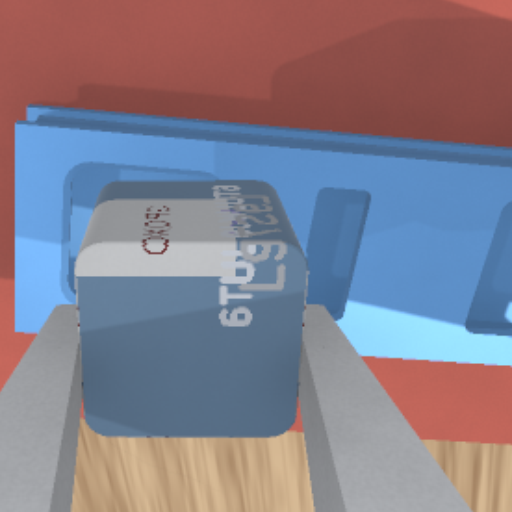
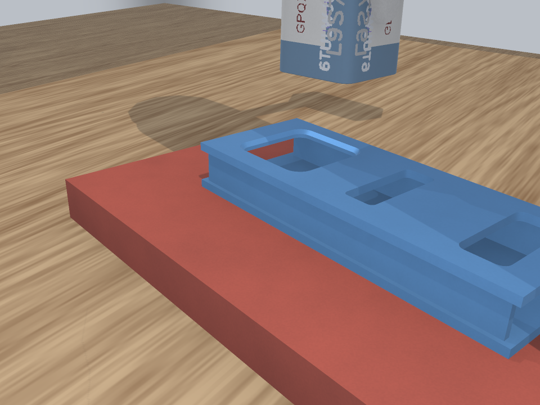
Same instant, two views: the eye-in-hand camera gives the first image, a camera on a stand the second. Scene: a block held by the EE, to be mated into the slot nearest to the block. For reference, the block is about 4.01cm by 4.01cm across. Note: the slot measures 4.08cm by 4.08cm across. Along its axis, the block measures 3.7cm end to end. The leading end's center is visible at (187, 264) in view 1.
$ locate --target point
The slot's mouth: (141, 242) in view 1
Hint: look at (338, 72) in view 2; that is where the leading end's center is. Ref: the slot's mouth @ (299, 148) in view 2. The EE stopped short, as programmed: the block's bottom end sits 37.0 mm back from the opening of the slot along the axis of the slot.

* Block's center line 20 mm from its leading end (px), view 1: (189, 303)
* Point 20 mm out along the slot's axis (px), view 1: (140, 273)
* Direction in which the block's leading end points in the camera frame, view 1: [0.01, -0.40, 0.92]
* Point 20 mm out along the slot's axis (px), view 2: (301, 107)
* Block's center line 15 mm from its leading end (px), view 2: (340, 37)
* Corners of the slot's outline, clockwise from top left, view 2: (239, 145), (301, 128), (361, 151), (297, 172)
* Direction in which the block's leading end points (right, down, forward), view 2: [-0.02, 0.92, 0.39]
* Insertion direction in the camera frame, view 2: [-0.02, 0.90, 0.43]
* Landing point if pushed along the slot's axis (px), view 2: (332, 149)
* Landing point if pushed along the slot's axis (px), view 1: (181, 207)
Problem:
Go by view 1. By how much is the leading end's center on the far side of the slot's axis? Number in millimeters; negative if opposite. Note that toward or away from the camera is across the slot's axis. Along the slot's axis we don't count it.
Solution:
-10
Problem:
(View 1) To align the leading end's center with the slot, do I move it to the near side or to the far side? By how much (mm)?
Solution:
10 mm to the far side
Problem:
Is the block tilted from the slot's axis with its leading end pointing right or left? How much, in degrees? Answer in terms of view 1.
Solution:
2° right
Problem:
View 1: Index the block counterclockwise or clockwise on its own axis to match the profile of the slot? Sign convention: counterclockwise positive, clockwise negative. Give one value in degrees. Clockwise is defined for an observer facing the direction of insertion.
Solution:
-6
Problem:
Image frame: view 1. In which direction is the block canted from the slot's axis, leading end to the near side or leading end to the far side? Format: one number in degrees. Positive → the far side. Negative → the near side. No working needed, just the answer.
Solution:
2
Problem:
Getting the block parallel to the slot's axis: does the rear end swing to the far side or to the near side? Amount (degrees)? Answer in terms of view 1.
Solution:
2° to the far side
